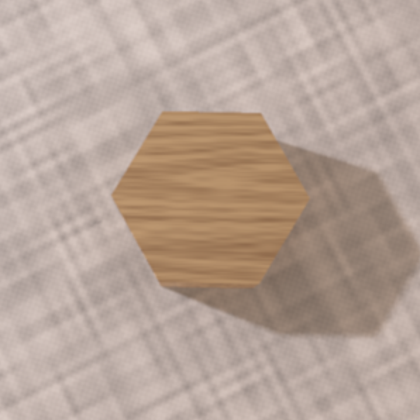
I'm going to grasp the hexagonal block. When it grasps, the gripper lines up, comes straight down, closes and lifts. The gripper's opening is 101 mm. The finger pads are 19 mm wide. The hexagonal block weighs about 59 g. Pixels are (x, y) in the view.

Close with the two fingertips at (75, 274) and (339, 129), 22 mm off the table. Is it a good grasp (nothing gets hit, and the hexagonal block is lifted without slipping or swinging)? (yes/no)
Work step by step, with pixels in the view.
Way in: clear.
The fingers overlap it by 16 mm from their tips.
Width at the pads: 55 mm
Once gripped, the pads press on it head-on.
Weight: about 59 g
Center of mass: (209, 203), 1 mm horizontally from the middle of where it's gripped
The pads can hold that.
Answer: yes
